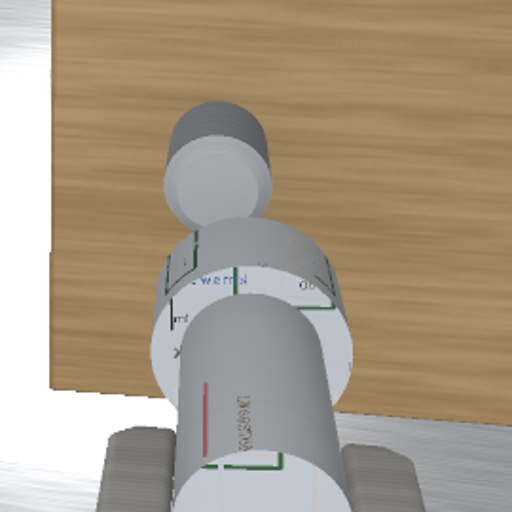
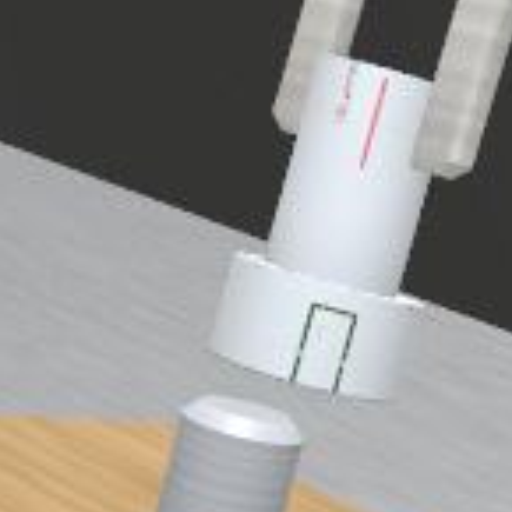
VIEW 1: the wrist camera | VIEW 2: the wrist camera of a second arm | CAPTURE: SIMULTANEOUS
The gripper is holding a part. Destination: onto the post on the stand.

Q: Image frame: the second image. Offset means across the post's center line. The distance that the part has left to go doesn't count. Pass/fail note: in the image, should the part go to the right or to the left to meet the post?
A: To the left
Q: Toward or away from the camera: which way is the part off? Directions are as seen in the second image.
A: Away from the camera
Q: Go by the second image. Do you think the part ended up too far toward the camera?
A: No
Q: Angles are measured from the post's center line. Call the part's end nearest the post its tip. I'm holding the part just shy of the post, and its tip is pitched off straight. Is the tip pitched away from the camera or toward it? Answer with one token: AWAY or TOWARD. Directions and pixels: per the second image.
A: TOWARD
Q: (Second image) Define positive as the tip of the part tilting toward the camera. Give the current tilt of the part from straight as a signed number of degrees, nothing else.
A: 2
